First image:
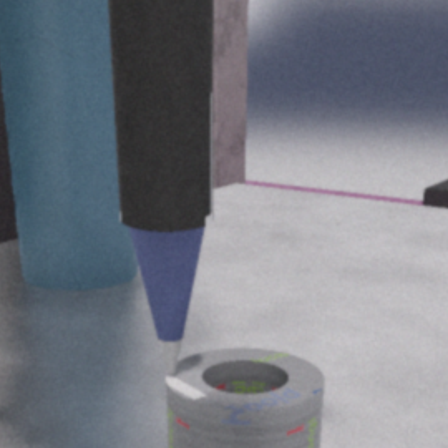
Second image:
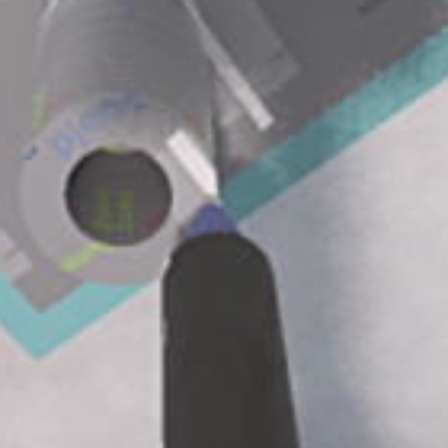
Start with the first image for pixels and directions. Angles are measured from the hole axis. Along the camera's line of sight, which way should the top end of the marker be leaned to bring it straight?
Away from the camera
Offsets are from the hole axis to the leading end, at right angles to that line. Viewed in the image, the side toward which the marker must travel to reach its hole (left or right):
Right
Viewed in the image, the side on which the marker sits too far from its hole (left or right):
Left
